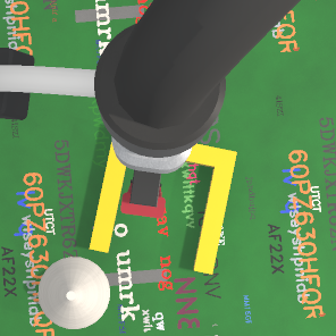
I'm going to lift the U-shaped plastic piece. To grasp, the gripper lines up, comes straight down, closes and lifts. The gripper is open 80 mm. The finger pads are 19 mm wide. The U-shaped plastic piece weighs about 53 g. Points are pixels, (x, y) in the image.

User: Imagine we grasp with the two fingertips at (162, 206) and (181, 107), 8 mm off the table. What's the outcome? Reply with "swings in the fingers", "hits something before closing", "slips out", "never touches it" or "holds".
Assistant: holds
